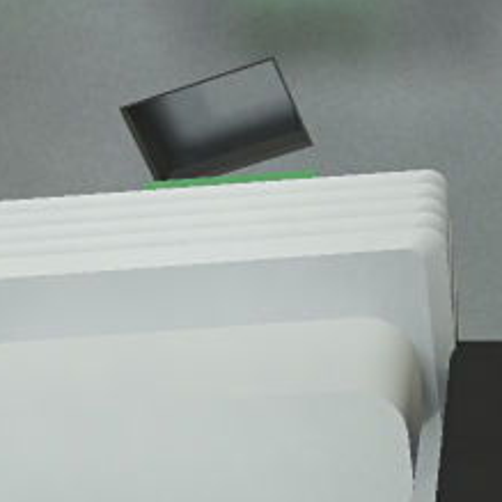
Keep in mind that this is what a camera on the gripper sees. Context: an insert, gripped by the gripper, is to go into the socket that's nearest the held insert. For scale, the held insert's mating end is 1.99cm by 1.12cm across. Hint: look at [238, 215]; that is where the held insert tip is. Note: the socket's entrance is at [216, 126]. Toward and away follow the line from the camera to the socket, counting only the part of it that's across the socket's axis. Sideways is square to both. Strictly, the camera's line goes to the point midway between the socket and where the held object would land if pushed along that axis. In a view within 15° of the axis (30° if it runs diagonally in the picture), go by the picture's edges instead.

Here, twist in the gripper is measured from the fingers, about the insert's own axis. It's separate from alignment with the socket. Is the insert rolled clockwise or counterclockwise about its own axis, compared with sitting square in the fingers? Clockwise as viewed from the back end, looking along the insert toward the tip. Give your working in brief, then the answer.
Across its tip, its midline runs from [158, 221] to [318, 209]
Square in the fingers, that would run from [157, 216] to [319, 214]
So it's rolled about 4° counterclockwise
Final answer: counterclockwise

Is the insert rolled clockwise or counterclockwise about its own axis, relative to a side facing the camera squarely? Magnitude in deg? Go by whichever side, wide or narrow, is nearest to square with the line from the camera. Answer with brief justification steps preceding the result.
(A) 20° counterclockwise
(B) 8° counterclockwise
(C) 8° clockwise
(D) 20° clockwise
Across its tip, its midline runs from [158, 221] to [318, 209]
Square to the camera, that would run from [158, 197] to [316, 233]
So it's rolled about 20° counterclockwise
Final answer: A

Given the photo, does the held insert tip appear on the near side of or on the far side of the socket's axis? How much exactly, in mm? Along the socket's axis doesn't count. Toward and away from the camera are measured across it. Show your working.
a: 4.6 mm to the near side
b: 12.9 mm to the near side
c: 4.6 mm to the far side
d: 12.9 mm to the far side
Tip at [238, 215], socket at [216, 126]
Gap along the axis ≈ 26.3 mm
Pushed straight in, it lands at [274, 115]
Its miss has a component of 31.0 px to the near side
Scale that way ≈ 6.7 px/mm
Offset = 31.0 / 6.7 = 4.6 mm
Final answer: a

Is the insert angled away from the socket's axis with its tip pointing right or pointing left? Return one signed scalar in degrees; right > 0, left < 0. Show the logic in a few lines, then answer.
Tip at [238, 215]
30 mm back along its center line: [200, 367]
If it were straight, that would be at [184, 366]
The difference has a component of 15.3 px right
At about 10.0 px/mm, that's 15.3 / 10.0 = 1.5 mm
Its back end leans asin(1.5 / 30) = 3° that way, so its tip points left
Final answer: -3

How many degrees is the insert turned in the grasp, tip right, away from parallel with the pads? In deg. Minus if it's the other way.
-3

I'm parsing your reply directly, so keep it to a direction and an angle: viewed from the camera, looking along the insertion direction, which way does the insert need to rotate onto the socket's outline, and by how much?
counterclockwise 16°

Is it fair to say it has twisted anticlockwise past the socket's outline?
No

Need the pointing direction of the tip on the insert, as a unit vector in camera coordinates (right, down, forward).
[-0.01, -0.36, 0.93]

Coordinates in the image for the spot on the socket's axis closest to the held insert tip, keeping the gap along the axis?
[173, 228]

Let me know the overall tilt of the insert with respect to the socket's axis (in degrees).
3°
